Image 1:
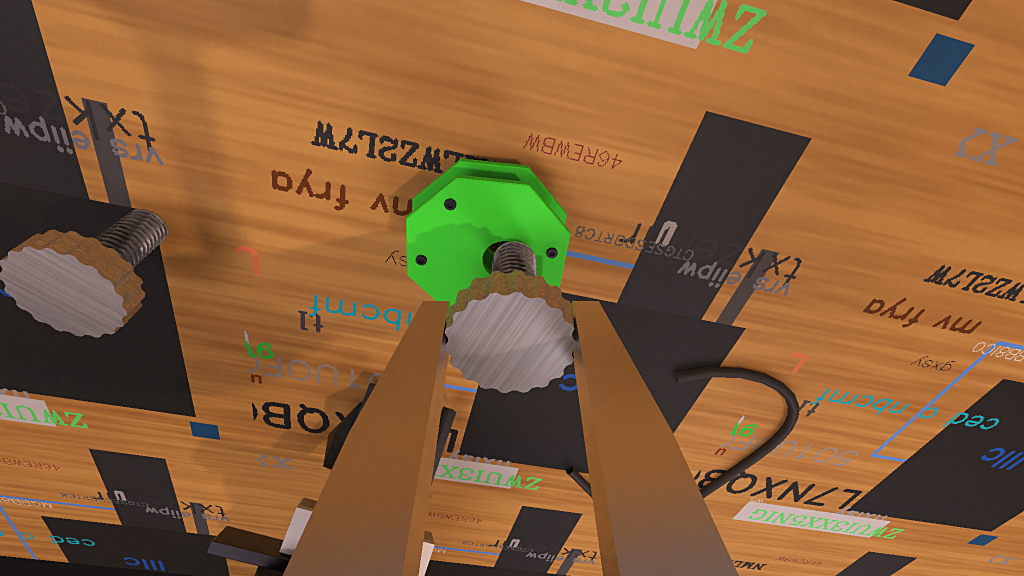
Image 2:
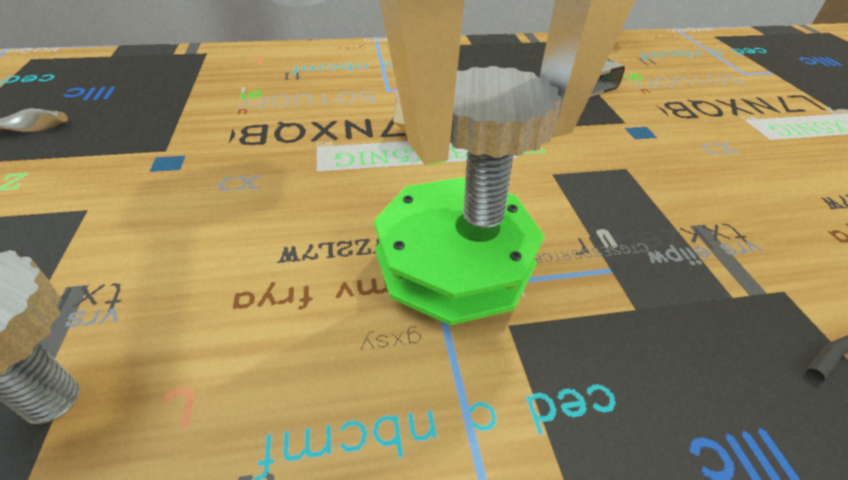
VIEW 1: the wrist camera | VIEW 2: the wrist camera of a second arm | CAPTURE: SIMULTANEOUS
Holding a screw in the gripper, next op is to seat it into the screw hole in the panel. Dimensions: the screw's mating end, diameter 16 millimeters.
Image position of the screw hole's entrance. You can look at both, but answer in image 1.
(504, 260)

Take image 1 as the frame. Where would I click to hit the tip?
(514, 258)

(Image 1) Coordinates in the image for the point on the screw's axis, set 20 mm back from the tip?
(513, 289)

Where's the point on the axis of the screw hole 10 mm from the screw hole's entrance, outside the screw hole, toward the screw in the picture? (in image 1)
(504, 275)

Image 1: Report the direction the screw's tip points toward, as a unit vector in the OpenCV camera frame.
[0.03, -0.57, 0.82]

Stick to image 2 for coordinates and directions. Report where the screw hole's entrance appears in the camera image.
(477, 226)

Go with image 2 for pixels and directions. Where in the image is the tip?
(483, 214)

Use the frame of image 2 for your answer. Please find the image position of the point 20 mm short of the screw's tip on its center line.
(488, 170)

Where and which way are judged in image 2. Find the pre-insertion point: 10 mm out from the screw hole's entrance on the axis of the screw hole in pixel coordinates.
(480, 205)

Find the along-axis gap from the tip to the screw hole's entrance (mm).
2.5

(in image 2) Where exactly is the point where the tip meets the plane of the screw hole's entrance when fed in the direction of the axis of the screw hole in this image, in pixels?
(482, 219)

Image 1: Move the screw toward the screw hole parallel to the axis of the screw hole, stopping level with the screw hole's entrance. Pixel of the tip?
(514, 255)

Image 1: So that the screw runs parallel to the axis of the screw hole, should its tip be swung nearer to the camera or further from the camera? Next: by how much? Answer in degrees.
2° nearer

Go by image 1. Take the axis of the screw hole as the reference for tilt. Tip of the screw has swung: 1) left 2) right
2

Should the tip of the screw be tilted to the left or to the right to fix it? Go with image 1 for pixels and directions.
The tip should be tilted to the left.

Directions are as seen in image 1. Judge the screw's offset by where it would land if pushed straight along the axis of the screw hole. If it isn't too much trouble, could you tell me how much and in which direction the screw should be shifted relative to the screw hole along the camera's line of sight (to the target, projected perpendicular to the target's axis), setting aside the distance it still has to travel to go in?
2.5 mm away from the camera

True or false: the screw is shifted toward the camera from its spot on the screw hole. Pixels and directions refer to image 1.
True

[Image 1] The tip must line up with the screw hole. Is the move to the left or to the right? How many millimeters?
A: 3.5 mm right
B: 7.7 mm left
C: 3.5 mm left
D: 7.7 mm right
C

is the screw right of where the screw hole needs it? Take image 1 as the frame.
yes
